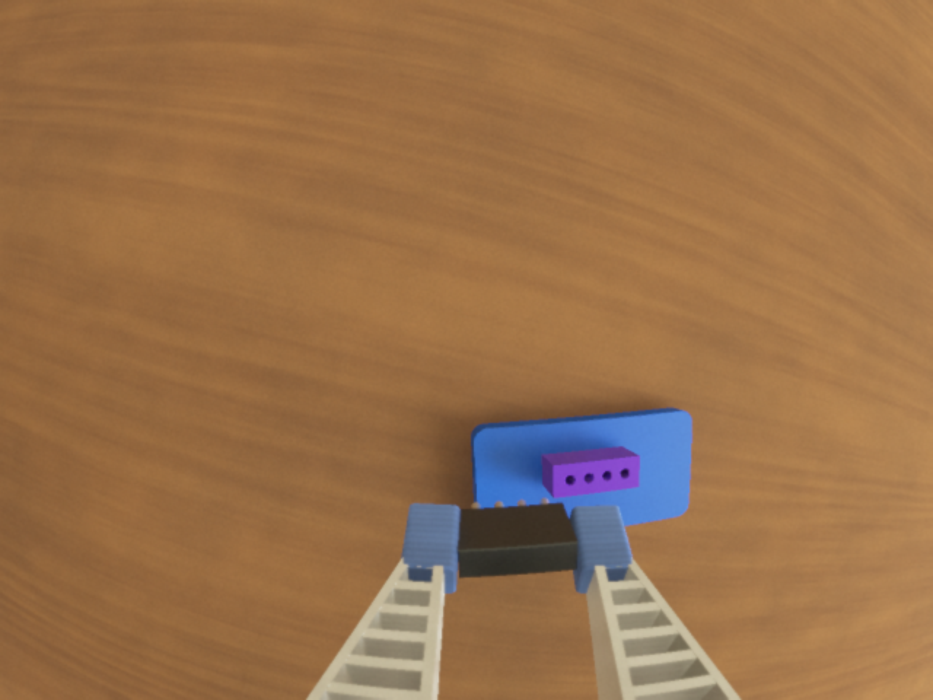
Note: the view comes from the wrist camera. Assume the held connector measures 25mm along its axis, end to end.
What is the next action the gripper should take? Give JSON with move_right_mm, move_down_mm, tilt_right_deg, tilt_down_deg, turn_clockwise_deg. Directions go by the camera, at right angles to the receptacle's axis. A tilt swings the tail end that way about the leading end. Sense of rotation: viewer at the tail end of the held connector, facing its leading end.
{"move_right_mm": 25.4, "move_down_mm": -1.3, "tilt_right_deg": 7, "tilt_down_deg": -5, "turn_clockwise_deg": 1}
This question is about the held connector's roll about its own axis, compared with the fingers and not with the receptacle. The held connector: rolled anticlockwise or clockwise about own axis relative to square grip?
anticlockwise
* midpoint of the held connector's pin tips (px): (510, 504)
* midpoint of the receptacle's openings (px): (597, 477)
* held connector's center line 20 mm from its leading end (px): (516, 548)
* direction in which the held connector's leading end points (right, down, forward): [0.02, -0.12, 0.99]
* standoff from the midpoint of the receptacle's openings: 12.8 mm
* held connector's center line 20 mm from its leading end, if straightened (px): (529, 539)
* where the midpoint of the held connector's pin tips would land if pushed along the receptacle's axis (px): (500, 487)
